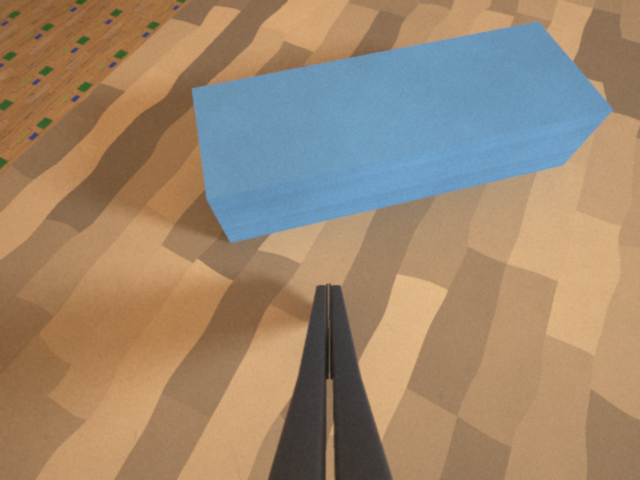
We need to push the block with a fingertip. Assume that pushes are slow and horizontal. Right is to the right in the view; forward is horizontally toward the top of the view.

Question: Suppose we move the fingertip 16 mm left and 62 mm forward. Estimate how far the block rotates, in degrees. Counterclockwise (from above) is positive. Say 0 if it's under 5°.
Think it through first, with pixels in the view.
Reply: The push goes from (328, 301) to (290, 162).
In the view, it goes mostly up.
The center of mass is at (388, 129). Projected to the push's height, it's at (385, 144).
The push's line passes left of the center of mass.
Pushing up, left of the center of mass, turns it clockwise.
Answer: -20
